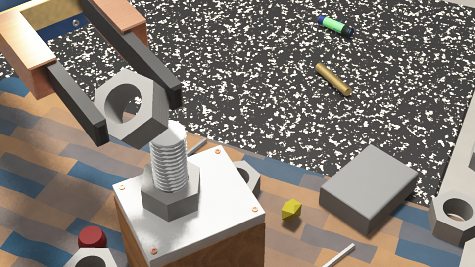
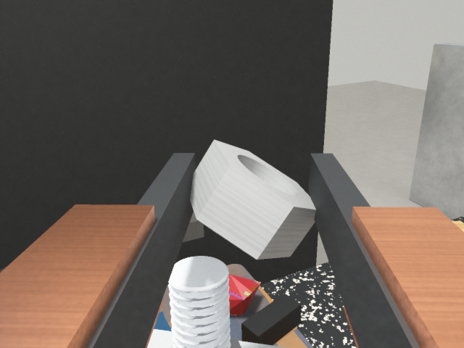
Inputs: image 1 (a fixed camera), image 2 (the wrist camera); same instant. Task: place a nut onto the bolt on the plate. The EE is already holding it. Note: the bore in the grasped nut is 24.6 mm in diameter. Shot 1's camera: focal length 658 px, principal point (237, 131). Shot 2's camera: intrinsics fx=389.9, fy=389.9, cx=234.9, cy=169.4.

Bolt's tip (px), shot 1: (167, 132)
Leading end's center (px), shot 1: (140, 114)
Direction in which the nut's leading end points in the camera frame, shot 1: [0.36, 0.30, 0.88]
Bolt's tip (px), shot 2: (198, 270)
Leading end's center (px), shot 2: (236, 222)
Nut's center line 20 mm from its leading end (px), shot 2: (267, 175)
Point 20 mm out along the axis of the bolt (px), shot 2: (196, 223)
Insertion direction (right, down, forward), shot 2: [0.01, 0.95, 0.31]
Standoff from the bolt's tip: 22.4 mm
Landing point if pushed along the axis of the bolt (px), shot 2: (237, 276)
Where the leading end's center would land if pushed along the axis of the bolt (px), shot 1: (143, 139)
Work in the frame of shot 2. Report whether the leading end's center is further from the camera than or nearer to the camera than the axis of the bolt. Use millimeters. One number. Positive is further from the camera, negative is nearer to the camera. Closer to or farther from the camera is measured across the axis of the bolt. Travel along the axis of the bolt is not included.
-5.3
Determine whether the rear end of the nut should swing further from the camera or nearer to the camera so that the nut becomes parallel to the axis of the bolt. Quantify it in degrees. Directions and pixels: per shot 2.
Nearer, 1 degree
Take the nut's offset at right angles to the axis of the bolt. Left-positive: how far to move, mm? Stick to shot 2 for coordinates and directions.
14.5 mm
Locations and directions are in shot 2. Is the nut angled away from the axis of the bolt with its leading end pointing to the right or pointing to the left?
Left
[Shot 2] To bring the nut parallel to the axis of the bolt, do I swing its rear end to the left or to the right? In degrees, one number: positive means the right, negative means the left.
-32
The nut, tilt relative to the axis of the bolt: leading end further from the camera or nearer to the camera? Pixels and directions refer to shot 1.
Further
